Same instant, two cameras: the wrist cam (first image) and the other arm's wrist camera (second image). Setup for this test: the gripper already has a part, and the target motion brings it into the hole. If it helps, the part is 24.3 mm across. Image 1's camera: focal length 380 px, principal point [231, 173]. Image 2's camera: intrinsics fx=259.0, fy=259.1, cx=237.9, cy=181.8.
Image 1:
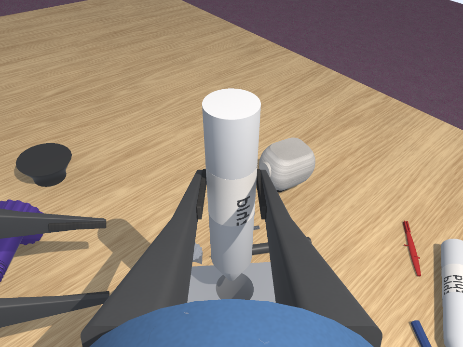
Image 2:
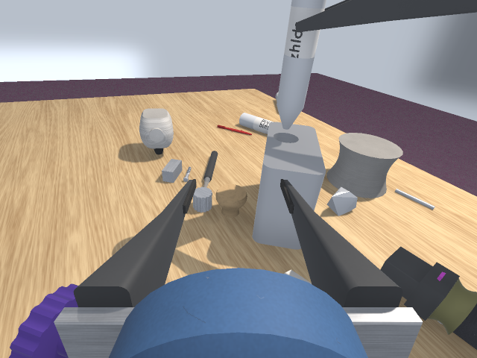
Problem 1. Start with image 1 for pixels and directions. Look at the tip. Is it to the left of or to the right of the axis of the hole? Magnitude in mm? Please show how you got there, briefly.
Tip at [231, 276], hole at [234, 287]
Gap along the axis ≈ 10.7 mm
Pushed straight in, it lands at [230, 285]
Its miss has a component of 4.9 px to the left
Scale that way ≈ 1.53 px/mm
Offset = 4.9 / 1.53 = 3.2 mm
Answer: 3.2 mm left

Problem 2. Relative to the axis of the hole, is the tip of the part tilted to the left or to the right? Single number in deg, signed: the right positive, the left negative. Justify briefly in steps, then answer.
Tip at [231, 276]
50 mm back along its center line: [231, 225]
If it were straight, that would be at [238, 226]
The difference has a component of 6.9 px to the left
At about 1.82 px/mm, that's 6.9 / 1.82 = 3.8 mm
Its top leans asin(3.8 / 50) = 4° that way, so its tip points to the right
Answer: 4

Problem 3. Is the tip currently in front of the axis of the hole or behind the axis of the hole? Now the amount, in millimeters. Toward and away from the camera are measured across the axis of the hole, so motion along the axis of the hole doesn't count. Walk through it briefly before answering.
Image 1: tip at [231, 276], hole at [234, 287]
Image 2: tip at [286, 128], hole at [286, 137]
Let g be the gap along the axis, d the offset away from image 1's camera, and s the offset to the right in image 1
s ≈ -3.2 mm
In image 1 it looks 6.4 mm out along the axis: 0.52 g + 0.85 d + 0.01 s = 6.4
In image 2 it looks 8.8 mm out along the axis: 0.93 g + 0.07 d + 0.37 s = 8.8
Solving: g = 10.7 mm, d = 1.0 mm
Answer: 1.0 mm behind

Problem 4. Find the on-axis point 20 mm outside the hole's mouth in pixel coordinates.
[237, 270]

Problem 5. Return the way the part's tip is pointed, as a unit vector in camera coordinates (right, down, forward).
[0.00, 0.74, 0.67]

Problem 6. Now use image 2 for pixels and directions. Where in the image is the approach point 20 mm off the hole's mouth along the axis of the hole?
[289, 117]

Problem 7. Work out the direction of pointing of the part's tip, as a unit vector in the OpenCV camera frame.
[-0.05, 0.79, 0.61]

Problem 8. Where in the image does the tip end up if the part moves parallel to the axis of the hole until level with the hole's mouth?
[284, 138]
